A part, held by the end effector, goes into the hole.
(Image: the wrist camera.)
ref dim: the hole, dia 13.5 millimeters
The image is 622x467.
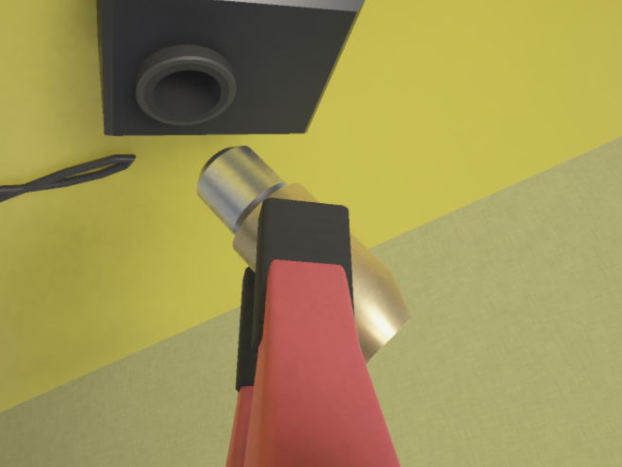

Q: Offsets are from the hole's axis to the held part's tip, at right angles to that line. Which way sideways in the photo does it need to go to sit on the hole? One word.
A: left
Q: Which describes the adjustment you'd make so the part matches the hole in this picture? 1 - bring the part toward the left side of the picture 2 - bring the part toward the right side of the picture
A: 1
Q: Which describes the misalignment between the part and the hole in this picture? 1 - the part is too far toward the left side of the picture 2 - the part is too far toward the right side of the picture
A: 2
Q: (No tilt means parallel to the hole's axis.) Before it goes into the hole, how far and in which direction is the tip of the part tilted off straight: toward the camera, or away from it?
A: 3° toward the camera
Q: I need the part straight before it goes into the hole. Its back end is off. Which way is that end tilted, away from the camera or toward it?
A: Away from the camera.
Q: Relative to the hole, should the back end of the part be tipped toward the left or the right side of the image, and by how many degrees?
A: Toward the left side, 29 degrees
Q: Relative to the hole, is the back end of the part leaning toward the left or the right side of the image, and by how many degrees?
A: Toward the right side, 29 degrees
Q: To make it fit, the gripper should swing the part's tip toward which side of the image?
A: Right
